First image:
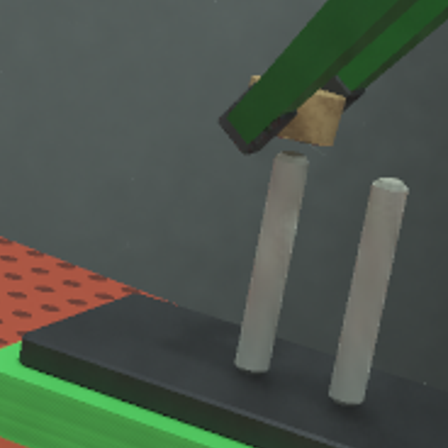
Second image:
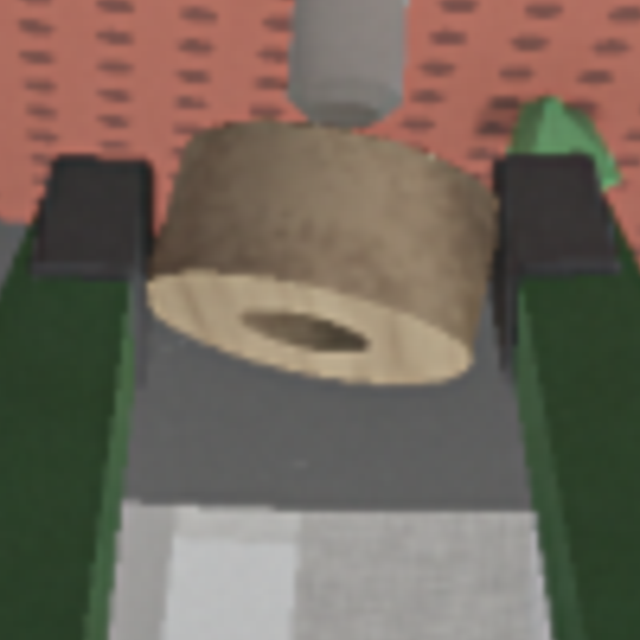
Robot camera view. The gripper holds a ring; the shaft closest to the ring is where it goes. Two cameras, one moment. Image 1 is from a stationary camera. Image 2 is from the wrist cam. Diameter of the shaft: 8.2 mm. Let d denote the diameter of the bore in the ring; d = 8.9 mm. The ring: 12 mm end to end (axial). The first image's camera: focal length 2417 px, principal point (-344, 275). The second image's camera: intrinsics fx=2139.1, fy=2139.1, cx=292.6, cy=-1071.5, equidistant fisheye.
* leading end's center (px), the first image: (285, 134)
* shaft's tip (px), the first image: (293, 154)
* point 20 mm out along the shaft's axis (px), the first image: (309, 72)
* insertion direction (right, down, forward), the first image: [-0.11, 0.94, 0.31]
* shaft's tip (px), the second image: (342, 115)
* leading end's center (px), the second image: (342, 183)
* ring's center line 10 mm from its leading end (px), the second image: (309, 311)
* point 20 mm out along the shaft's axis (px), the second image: (322, 383)
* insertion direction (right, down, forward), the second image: [0.08, -0.59, 0.80]
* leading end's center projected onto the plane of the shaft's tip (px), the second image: (346, 129)
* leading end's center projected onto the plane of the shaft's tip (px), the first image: (282, 151)
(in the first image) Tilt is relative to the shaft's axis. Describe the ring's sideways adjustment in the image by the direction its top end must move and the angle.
Left, 4.3°
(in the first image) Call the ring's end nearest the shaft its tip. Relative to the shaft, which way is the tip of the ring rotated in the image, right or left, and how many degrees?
Left, 4.3 degrees
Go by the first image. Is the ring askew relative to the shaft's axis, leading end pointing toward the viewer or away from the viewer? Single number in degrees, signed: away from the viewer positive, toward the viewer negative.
-7.7
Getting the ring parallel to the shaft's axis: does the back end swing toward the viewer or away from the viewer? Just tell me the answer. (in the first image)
toward
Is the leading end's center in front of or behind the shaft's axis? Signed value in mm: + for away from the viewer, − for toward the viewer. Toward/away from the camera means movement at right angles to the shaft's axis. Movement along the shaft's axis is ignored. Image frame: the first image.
1.0
